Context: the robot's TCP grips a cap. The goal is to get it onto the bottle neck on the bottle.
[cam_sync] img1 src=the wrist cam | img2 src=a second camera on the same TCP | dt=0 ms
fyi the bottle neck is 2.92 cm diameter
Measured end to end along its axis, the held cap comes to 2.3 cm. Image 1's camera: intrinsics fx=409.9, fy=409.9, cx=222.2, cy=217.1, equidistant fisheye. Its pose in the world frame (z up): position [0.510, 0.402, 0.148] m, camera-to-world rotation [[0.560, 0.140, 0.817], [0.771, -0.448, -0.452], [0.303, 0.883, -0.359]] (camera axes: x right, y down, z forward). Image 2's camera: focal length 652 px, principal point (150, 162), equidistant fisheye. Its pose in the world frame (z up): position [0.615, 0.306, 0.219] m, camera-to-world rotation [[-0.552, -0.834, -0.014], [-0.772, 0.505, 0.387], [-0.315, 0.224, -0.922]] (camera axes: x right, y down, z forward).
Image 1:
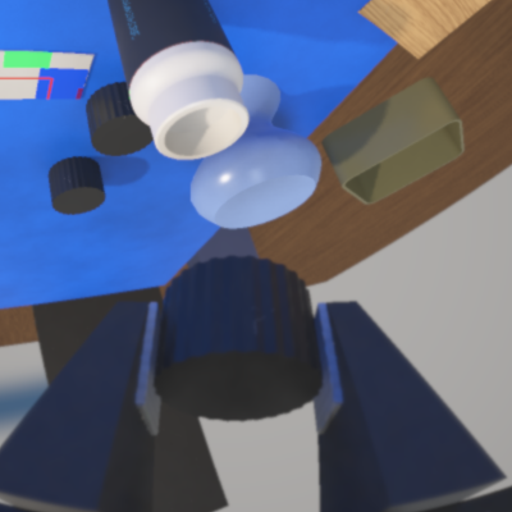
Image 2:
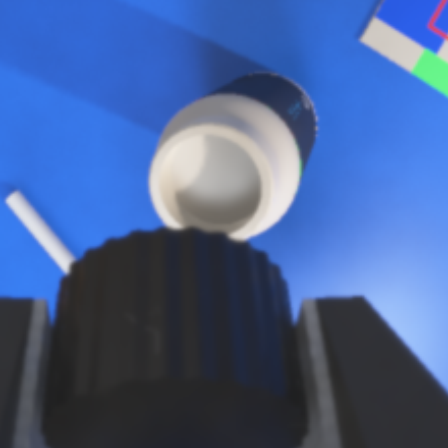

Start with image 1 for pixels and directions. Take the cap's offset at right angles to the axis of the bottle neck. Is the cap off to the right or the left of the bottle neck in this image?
The left
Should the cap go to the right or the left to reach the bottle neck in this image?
The right
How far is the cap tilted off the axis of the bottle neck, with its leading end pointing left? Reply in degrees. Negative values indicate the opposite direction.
-13
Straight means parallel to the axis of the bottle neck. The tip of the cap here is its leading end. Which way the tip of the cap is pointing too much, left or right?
It points too much to the right.
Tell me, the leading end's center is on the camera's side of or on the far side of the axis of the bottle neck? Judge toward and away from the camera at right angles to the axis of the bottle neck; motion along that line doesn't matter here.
camera's side
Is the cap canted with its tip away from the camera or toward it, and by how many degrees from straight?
Tip away from the camera, 30°
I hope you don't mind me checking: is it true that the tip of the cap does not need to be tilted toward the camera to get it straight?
No
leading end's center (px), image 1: (237, 305)
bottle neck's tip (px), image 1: (203, 132)
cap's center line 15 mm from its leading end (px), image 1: (238, 360)
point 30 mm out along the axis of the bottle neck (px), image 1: (235, 222)
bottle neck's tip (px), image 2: (209, 186)
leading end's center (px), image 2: (172, 305)
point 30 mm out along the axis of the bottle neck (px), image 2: (171, 229)
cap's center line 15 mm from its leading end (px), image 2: (174, 391)
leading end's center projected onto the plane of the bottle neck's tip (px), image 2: (238, 207)
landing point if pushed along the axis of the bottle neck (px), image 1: (179, 131)
